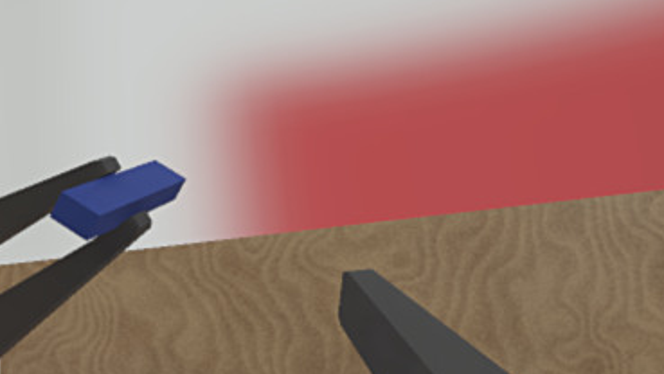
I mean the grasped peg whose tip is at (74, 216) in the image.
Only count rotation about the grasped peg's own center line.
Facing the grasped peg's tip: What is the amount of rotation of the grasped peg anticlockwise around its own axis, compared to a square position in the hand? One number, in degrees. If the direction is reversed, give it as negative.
30

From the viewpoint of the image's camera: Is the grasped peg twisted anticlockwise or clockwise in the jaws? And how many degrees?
30° anticlockwise

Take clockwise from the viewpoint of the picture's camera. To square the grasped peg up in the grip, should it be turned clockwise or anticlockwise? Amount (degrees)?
30° clockwise
